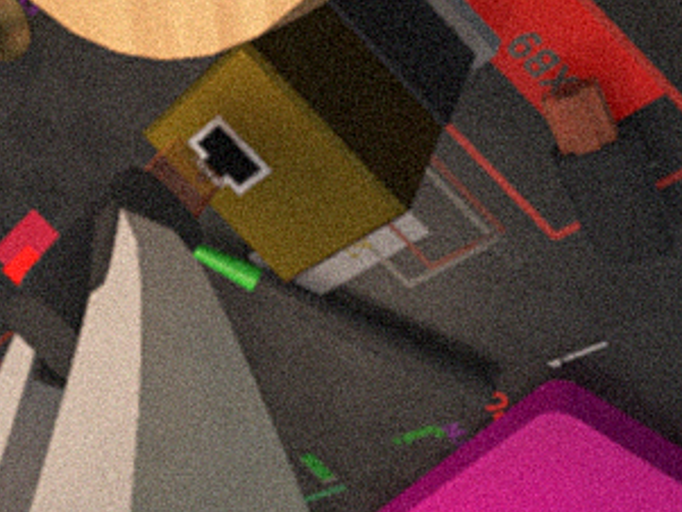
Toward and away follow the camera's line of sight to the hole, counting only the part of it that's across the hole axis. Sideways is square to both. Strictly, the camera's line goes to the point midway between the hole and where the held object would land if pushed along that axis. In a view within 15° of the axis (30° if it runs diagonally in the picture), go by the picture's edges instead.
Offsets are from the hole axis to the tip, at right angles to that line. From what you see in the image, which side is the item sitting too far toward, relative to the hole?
The left
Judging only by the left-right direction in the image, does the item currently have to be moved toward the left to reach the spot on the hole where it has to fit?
No
